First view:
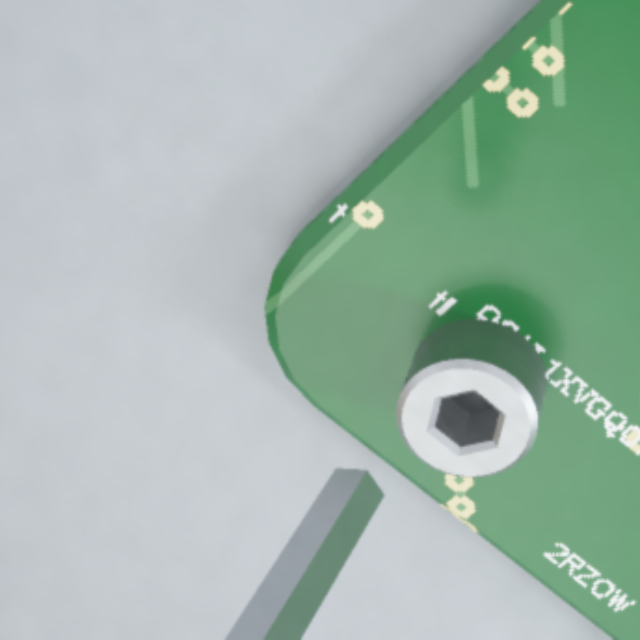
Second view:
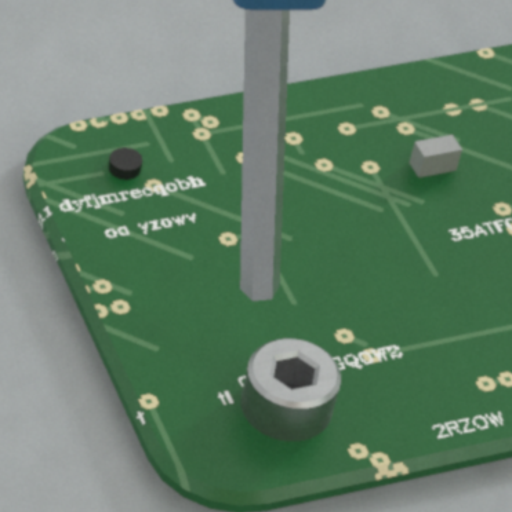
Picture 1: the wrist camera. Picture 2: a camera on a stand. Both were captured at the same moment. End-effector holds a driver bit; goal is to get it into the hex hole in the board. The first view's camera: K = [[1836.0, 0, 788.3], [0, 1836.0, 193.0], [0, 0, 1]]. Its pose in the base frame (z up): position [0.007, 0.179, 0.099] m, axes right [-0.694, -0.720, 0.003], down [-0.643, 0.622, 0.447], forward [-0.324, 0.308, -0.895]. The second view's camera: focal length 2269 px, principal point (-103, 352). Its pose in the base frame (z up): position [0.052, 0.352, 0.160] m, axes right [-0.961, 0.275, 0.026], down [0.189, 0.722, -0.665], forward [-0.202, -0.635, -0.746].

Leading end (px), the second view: (259, 288)
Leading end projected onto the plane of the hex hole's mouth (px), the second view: (240, 381)
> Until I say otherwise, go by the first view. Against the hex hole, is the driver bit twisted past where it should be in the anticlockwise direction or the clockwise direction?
clockwise
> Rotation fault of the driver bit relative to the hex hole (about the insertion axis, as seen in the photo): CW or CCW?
CW
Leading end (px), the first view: (354, 491)
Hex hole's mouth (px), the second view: (295, 370)
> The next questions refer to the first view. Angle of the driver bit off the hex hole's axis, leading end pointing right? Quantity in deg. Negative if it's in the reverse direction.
7
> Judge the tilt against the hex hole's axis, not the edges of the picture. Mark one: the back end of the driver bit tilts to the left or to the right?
left
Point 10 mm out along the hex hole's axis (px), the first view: (437, 526)
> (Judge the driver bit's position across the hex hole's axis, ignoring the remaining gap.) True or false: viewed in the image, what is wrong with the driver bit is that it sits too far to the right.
False
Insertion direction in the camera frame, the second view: [-0.03, 0.67, 0.75]
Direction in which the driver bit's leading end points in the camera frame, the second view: [0.10, 0.63, 0.77]
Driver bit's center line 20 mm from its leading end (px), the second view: (264, 122)
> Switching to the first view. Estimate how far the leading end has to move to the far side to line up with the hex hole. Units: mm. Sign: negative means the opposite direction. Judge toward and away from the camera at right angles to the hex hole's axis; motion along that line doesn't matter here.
2.4
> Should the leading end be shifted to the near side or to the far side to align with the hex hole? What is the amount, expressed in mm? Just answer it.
2.4 mm to the far side
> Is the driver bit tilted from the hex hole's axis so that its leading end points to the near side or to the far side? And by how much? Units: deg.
3° to the far side
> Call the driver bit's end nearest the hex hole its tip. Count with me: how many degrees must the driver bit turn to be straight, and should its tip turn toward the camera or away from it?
3 degrees, toward the camera.
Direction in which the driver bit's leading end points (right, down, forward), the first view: [0.09, -0.36, 0.93]
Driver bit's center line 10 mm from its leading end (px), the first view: (288, 599)
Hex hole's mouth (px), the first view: (466, 423)
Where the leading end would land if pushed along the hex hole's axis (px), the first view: (398, 368)
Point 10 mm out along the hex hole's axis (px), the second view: (313, 293)
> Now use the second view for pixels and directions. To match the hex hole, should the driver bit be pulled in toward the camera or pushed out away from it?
Pushed out
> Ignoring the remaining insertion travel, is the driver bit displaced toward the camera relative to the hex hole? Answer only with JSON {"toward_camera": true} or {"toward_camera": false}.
{"toward_camera": true}
